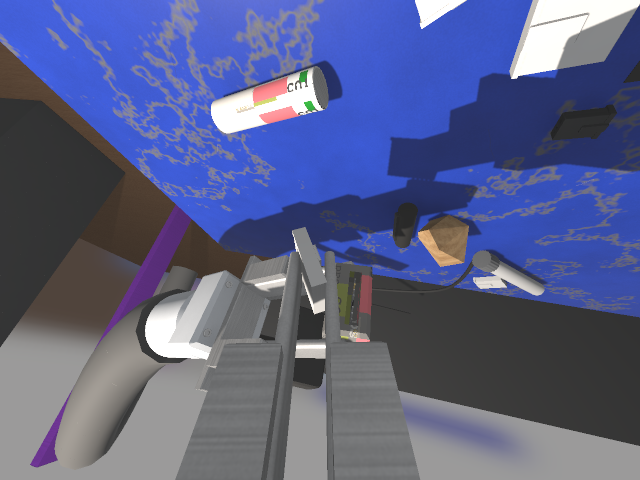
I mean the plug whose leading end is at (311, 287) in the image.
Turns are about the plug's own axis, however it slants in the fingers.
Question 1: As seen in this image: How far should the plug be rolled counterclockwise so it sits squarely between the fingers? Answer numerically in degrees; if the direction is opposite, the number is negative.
-19
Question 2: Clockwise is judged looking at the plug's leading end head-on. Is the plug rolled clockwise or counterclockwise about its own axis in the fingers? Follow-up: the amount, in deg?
Clockwise, 19°
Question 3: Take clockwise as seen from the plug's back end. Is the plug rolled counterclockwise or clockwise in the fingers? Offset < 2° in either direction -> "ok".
Counterclockwise
